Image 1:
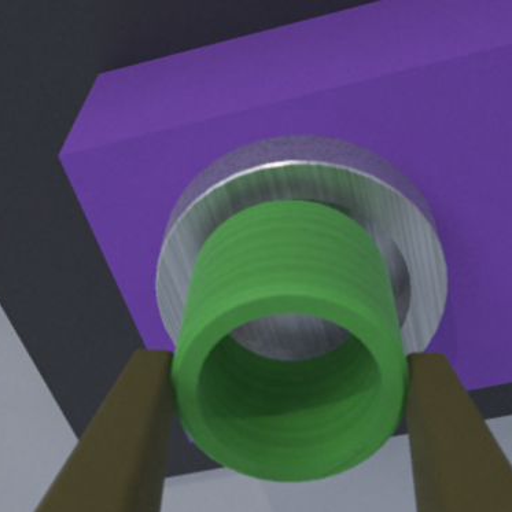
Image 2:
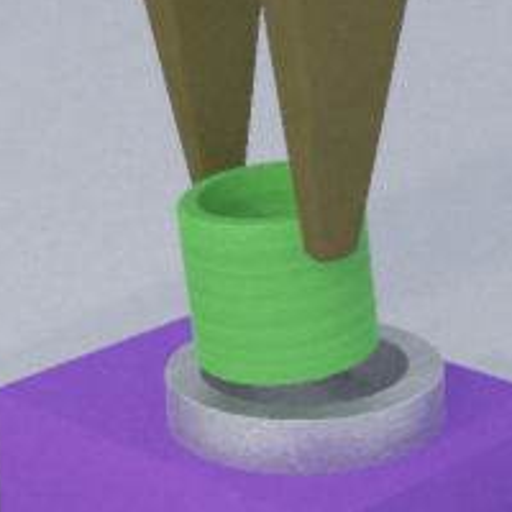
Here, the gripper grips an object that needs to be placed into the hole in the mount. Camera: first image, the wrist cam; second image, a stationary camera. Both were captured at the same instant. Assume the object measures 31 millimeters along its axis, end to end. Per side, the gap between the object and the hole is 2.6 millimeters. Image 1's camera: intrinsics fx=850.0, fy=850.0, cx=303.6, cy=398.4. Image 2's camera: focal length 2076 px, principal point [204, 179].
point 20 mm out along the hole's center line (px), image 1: [302, 366]
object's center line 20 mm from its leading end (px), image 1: [290, 356]

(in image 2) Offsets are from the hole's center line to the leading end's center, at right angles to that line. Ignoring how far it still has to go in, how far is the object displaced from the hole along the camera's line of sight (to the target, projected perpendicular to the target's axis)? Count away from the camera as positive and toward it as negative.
-4.2 mm
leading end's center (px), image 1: [290, 294]

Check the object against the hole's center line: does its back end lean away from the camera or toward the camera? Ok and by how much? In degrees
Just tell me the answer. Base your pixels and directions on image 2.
toward, 3°

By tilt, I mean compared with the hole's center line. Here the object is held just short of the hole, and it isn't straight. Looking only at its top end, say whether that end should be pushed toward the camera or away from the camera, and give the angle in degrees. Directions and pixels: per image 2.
Away from the camera, 3°

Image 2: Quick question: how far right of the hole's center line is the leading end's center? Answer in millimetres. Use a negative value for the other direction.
-2.9
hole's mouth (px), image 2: [304, 364]
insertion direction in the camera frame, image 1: [-0.01, -0.65, 0.76]

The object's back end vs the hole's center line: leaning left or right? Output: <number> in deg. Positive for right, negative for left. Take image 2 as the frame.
-5

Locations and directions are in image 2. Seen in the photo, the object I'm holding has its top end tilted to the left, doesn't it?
Yes
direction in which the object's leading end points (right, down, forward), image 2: [0.13, 0.93, 0.33]
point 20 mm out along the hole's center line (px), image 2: [301, 265]
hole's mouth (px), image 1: [301, 298]
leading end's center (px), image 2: [287, 344]
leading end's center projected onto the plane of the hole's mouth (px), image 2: [288, 373]
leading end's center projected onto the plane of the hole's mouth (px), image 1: [290, 276]
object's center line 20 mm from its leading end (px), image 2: [275, 245]

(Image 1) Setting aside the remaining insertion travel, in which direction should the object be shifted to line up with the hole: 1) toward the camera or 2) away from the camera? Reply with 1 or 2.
2

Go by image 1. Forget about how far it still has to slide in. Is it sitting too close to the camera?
Yes

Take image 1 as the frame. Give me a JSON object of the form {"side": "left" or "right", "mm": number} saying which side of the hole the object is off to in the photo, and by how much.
{"side": "left", "mm": 2.0}
